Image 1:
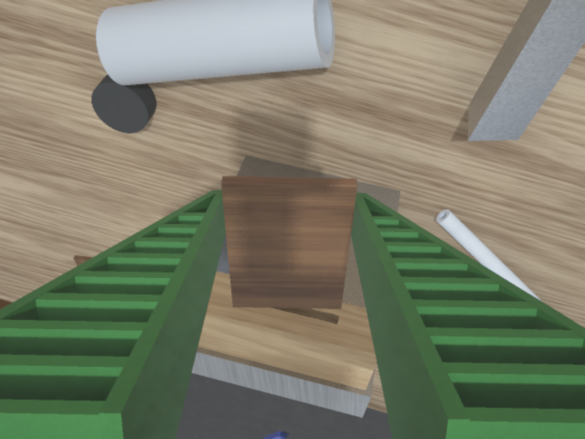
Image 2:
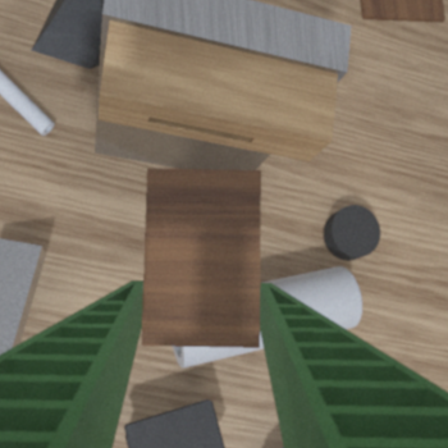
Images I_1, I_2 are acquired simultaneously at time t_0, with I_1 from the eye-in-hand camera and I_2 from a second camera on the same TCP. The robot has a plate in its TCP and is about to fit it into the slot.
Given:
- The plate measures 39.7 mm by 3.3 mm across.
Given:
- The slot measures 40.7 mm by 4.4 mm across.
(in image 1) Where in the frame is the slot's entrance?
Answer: (289, 307)
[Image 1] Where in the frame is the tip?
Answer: (287, 304)
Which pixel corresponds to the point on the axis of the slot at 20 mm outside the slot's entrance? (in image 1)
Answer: (295, 277)
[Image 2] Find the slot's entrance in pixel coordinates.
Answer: (201, 130)
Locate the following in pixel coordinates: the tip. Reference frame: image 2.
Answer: (204, 170)
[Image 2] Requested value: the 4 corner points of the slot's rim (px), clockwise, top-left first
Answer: (149, 117), (254, 138), (250, 142), (148, 122)
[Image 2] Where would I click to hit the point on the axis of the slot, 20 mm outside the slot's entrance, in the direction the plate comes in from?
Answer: (195, 180)
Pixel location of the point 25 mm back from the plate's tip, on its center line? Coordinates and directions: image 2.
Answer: (202, 240)
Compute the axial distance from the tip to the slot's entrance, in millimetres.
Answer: 21
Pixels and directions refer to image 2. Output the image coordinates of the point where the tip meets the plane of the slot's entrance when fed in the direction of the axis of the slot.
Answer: (210, 114)
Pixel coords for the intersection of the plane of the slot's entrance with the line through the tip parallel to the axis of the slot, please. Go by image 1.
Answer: (281, 335)
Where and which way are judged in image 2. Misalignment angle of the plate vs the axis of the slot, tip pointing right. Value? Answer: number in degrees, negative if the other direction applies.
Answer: -5
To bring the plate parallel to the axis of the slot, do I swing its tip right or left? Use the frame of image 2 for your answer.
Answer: Right
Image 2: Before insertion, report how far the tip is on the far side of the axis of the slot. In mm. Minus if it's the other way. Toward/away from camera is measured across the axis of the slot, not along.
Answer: -14
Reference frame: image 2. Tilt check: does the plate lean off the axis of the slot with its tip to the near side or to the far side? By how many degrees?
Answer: 0 degrees
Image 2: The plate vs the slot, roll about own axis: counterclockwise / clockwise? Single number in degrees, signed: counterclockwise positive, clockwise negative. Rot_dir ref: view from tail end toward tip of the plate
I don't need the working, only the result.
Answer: 12
